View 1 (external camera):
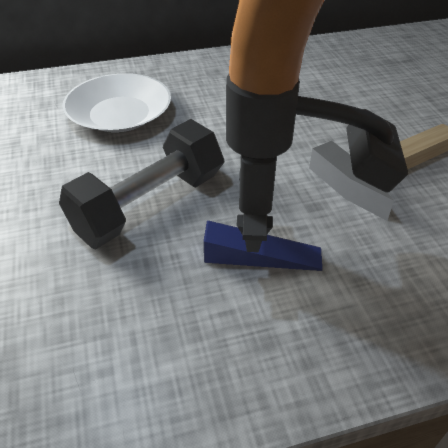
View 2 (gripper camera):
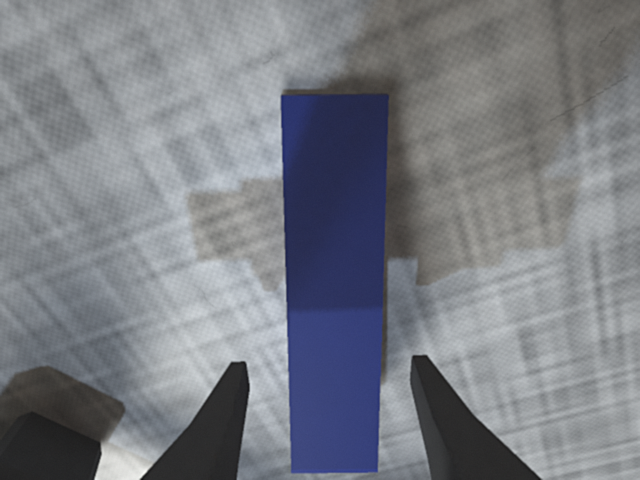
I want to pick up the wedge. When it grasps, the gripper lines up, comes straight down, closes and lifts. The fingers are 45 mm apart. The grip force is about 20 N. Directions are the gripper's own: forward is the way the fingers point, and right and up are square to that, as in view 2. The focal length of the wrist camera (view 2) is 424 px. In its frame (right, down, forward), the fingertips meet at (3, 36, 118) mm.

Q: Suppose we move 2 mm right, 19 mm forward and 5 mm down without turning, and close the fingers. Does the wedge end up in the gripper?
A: Yes
